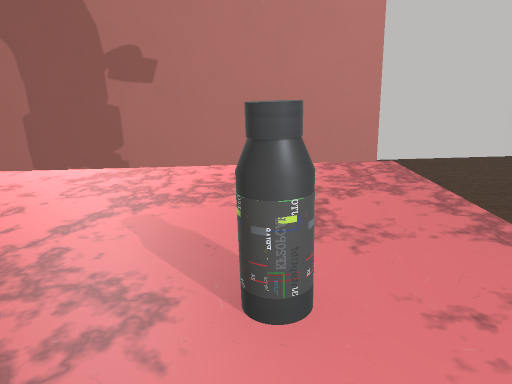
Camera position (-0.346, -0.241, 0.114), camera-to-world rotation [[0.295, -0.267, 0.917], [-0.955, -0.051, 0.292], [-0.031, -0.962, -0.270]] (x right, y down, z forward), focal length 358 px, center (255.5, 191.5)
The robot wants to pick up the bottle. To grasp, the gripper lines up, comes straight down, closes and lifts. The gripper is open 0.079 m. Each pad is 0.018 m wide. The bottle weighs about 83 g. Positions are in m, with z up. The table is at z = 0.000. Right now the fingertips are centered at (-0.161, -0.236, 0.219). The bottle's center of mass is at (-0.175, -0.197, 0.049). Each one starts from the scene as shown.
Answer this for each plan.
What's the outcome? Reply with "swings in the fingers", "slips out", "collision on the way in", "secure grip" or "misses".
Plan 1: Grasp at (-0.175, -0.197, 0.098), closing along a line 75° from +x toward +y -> secure grip
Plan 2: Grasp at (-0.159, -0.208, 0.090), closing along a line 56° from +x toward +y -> slips out
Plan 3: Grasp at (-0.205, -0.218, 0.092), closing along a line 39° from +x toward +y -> collision on the way in
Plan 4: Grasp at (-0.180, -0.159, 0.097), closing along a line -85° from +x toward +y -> collision on the way in
